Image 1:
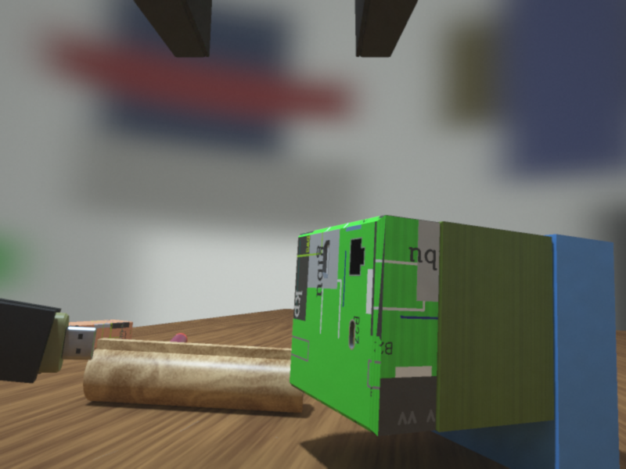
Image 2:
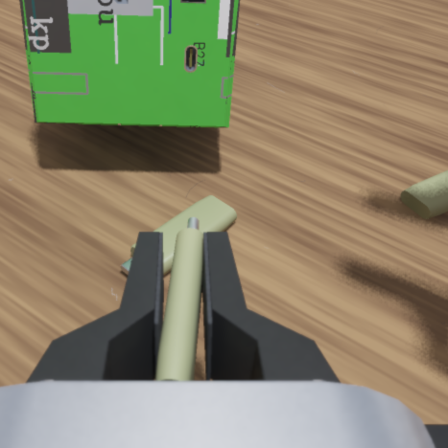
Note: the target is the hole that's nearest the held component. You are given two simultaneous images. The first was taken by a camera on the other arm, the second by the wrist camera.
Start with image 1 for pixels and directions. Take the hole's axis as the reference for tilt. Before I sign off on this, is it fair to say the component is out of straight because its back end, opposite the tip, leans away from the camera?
Yes
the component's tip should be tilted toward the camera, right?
no
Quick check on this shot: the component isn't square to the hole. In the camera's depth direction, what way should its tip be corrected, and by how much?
Away from the camera, 5°
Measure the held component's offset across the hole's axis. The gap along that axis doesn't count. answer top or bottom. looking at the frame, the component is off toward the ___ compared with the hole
bottom
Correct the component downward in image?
No
